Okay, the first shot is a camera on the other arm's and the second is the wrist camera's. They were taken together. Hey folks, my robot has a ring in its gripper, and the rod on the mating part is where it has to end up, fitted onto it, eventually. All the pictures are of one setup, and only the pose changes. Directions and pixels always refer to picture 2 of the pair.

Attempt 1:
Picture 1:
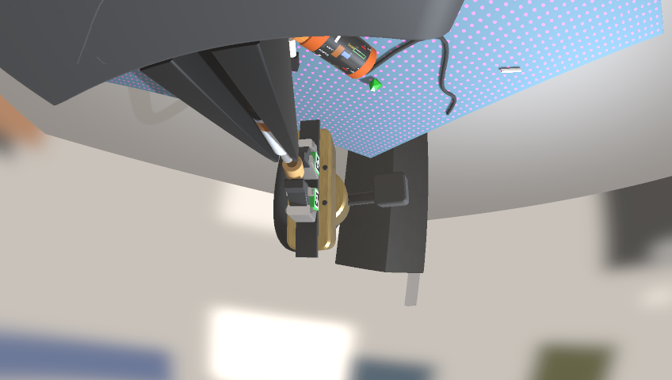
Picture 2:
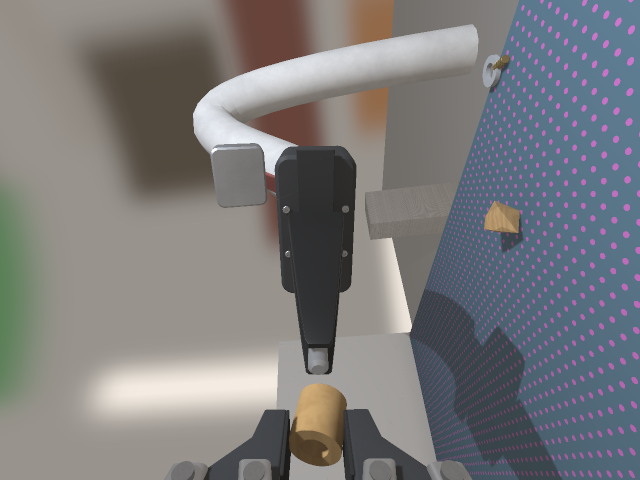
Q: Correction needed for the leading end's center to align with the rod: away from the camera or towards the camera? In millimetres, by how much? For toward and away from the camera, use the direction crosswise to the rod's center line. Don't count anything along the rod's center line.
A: 0.5 mm away
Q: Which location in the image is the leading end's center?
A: (323, 400)
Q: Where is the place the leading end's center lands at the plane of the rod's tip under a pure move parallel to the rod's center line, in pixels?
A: (322, 369)

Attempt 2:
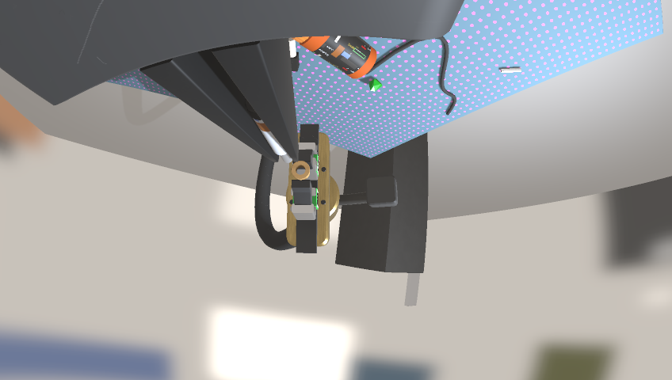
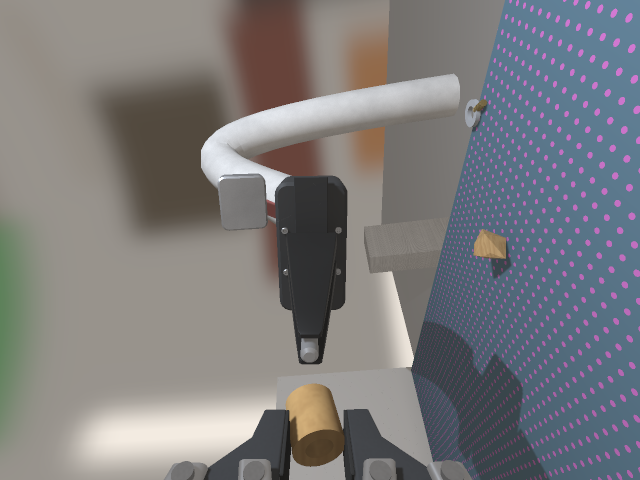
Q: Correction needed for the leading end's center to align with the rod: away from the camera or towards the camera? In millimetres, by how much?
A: 4.8 mm away
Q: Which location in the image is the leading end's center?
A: (309, 400)
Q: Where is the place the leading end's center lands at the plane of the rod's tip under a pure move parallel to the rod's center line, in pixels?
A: (310, 346)

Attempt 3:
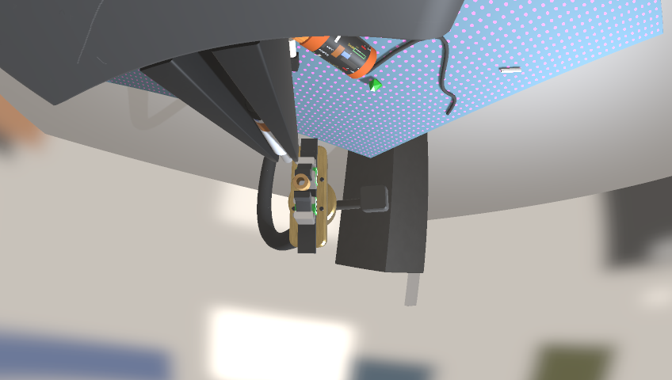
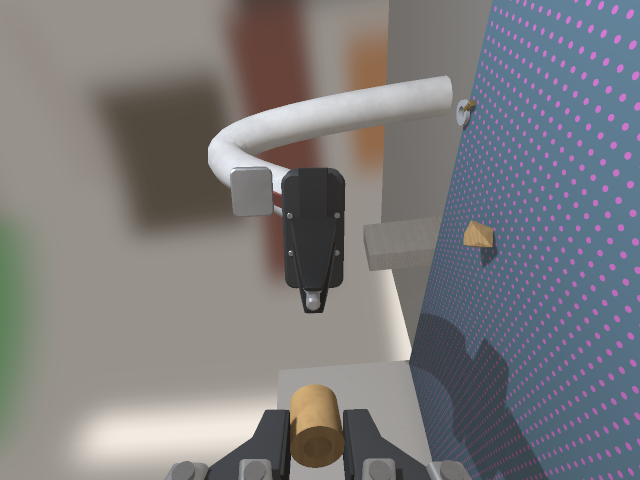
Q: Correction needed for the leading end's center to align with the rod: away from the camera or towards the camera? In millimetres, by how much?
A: 0.0 mm
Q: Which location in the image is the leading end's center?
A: (313, 402)
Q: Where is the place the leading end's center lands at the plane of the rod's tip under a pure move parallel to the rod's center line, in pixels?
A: (313, 305)

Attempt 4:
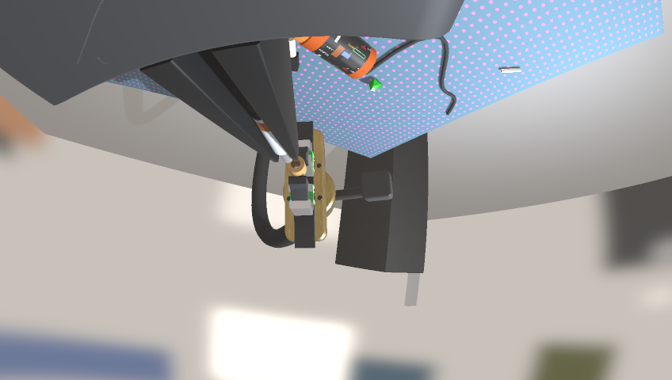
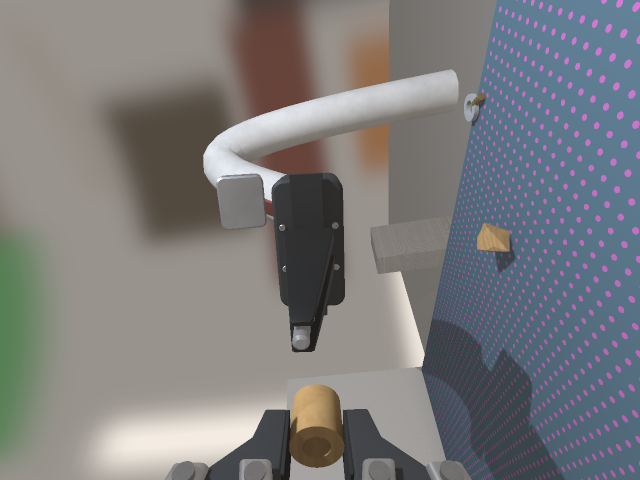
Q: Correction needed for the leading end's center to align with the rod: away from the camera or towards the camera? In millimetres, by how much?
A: 0.6 mm away
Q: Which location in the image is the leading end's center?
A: (316, 402)
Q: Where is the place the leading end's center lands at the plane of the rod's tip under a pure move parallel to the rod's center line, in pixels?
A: (316, 343)

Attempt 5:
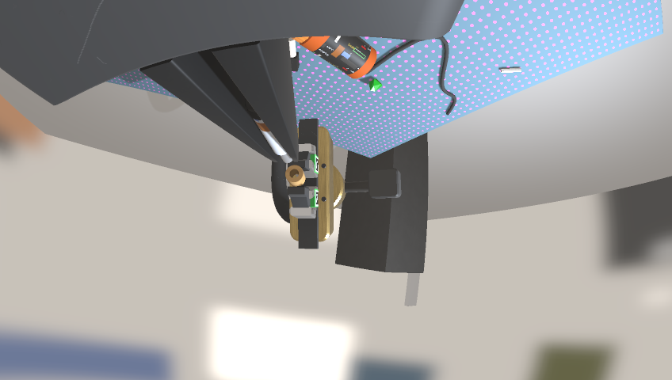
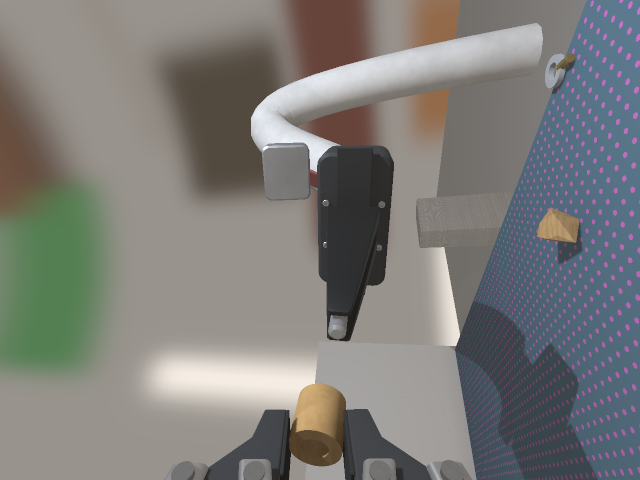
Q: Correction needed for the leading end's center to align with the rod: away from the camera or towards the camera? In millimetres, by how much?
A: 0.9 mm towards
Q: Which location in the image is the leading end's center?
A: (322, 400)
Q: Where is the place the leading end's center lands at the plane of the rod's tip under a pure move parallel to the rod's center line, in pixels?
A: (332, 335)

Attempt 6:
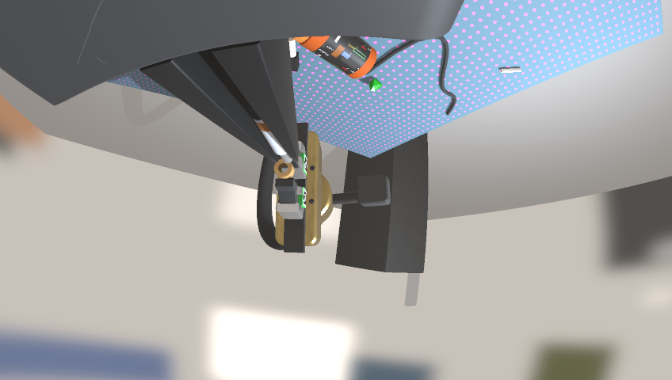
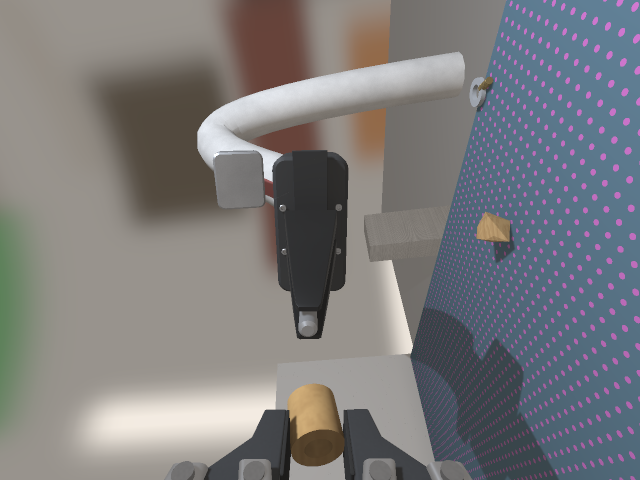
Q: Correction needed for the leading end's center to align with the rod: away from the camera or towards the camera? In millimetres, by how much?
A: 8.6 mm towards
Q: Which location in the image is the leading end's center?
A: (310, 400)
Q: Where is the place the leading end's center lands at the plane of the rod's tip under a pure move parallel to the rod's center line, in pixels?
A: (311, 350)
